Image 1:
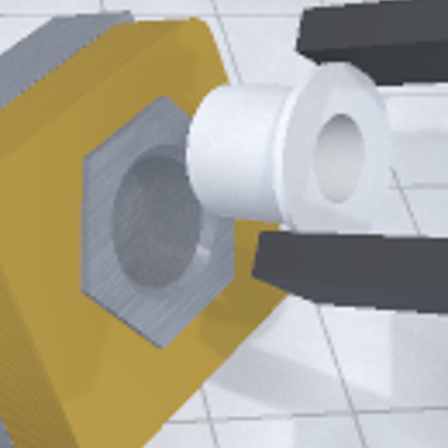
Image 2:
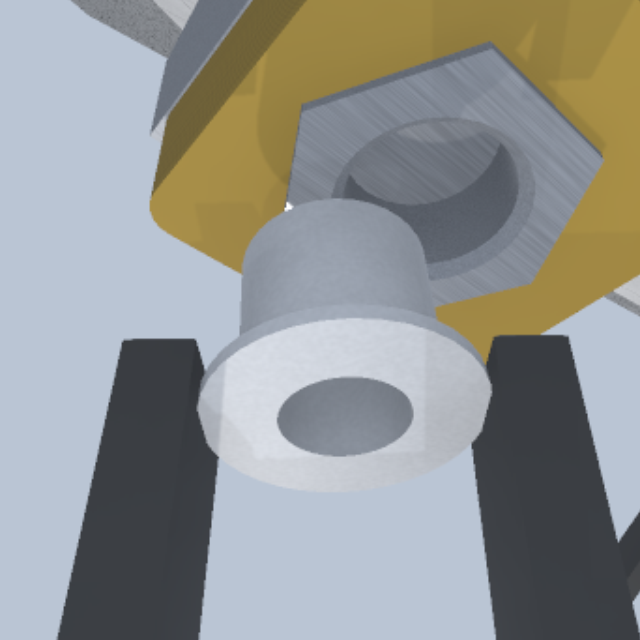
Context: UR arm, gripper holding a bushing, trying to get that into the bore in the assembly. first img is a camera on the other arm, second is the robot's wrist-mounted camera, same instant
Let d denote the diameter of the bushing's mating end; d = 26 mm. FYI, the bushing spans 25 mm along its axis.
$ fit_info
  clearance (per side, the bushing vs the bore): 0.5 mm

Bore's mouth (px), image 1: (165, 221)
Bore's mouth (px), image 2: (431, 208)
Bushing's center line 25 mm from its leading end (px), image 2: (345, 417)
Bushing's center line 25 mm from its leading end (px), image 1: (338, 158)
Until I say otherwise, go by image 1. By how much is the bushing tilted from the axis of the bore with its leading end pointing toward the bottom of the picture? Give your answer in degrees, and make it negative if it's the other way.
-2.4
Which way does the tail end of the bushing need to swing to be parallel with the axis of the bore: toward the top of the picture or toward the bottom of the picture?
Up
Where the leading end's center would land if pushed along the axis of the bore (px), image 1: (179, 149)
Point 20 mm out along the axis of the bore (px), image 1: (244, 227)
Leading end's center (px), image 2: (334, 274)
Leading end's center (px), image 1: (229, 150)
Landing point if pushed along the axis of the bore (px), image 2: (332, 214)
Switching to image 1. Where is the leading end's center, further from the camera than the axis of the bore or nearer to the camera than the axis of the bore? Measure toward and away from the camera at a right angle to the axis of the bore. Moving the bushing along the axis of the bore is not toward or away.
Further
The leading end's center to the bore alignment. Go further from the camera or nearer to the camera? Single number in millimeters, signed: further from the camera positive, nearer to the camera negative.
-3.5
